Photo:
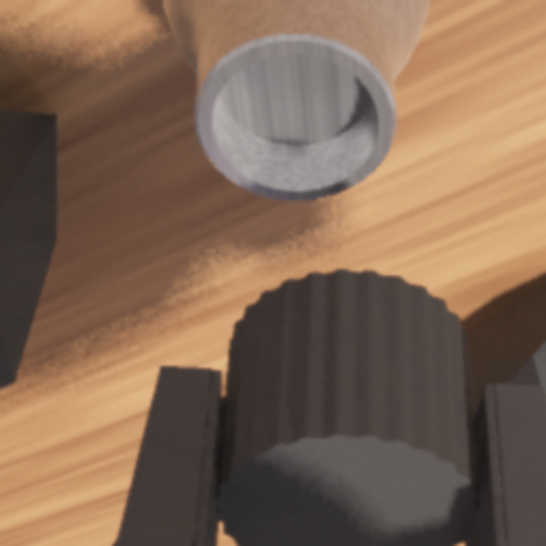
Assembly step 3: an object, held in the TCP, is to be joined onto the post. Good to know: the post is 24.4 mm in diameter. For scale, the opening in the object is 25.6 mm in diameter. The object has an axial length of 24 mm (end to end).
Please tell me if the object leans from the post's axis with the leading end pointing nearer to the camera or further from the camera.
further

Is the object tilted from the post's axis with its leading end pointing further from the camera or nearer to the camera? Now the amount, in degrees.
further, 2°

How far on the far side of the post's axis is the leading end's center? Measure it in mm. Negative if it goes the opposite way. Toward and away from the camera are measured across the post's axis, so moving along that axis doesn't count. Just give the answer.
17.9

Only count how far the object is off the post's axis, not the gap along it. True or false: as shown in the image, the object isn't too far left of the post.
True
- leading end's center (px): (348, 355)
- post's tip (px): (295, 126)
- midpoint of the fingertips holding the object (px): (348, 421)
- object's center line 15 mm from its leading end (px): (347, 453)
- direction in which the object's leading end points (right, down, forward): [0.01, -0.84, 0.54]
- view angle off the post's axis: 39°

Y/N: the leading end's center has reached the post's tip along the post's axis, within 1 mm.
no
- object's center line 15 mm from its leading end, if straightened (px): (351, 455)
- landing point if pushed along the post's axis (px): (345, 236)
